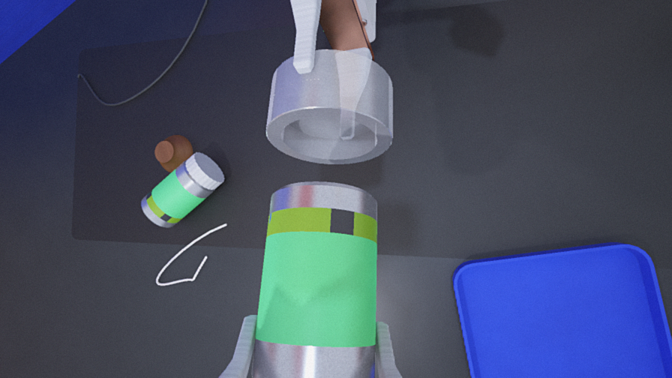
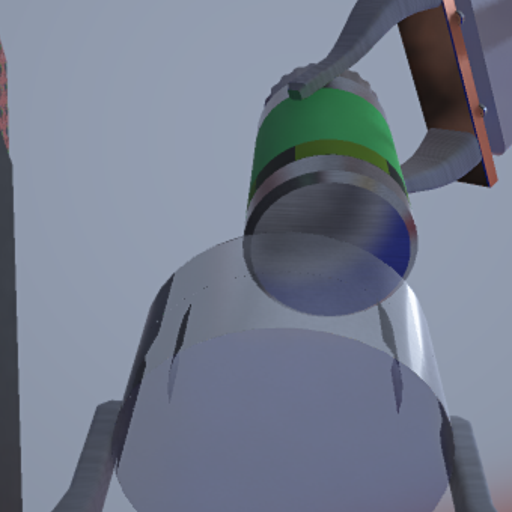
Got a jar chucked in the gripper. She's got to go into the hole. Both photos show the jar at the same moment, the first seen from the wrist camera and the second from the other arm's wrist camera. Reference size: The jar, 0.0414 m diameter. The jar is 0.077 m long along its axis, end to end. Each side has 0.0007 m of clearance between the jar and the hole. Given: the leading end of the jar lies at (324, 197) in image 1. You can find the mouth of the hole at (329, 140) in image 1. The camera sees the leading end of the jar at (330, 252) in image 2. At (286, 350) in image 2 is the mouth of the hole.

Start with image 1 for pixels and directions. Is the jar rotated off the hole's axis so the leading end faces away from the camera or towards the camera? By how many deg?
0°

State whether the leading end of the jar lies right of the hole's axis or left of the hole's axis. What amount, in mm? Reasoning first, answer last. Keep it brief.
Leading end at (324, 197), hole at (329, 140)
Gap along the axis ≈ 29.9 mm
Pushed straight in, it lands at (329, 130)
Its miss has a component of 0.9 px left
Scale that way ≈ 2.3 px/mm
Offset = 0.9 / 2.3 = 0.4 mm
Answer: Left, 0.4 mm

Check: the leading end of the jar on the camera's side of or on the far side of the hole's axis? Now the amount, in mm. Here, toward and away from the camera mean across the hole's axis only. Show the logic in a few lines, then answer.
Image 1: leading end at (324, 197), hole at (329, 140)
Image 2: leading end at (330, 252), hole at (286, 350)
Let g be the gap along the axis, d the offset away from image 1's camera, and s the offset to the right in image 1
s ≈ -0.4 mm
In image 1 it looks 22.4 mm out along the axis: 0.9 g + 0.44 d = 22.4
In image 2 it looks 9.7 mm across the axis (right is positive): -0.95 d - 0.32 s = 9.7
Solving: g = 29.8 mm, d = -10.1 mm
Answer: Camera's side, 10.1 mm
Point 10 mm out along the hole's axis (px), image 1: (327, 161)
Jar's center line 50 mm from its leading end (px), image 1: (316, 333)
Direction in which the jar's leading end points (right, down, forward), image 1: [0.05, -0.95, 0.31]
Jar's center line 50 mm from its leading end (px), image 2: (324, 155)
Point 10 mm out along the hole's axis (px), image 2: (287, 317)
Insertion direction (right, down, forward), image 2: [0.00, 0.43, -0.90]
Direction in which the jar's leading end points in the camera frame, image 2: [0.00, 0.43, -0.90]
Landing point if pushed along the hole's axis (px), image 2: (336, 340)
